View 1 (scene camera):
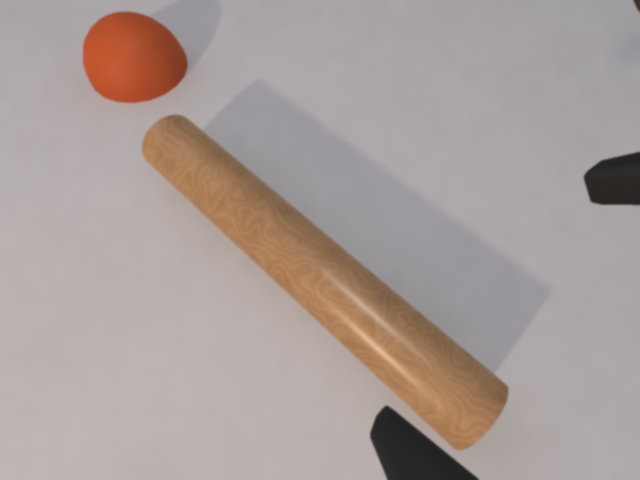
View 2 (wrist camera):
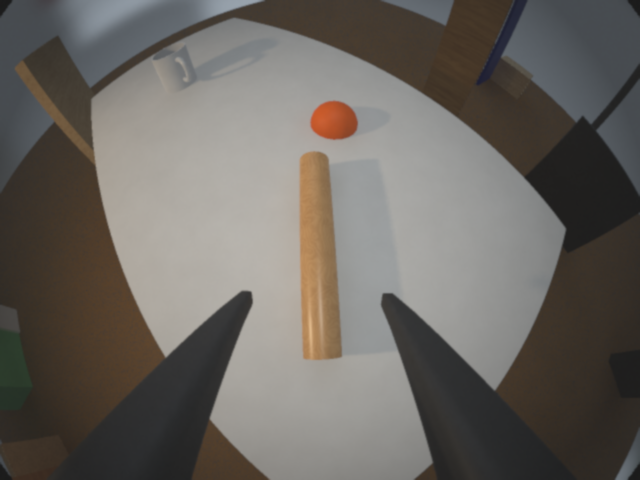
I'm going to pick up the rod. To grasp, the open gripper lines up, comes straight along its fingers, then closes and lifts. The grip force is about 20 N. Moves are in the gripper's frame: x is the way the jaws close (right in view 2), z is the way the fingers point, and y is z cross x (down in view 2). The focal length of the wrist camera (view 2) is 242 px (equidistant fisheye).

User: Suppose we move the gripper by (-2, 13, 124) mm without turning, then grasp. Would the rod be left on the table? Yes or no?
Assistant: No

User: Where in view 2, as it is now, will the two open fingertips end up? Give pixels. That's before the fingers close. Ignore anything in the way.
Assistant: (282, 242) and (349, 243)
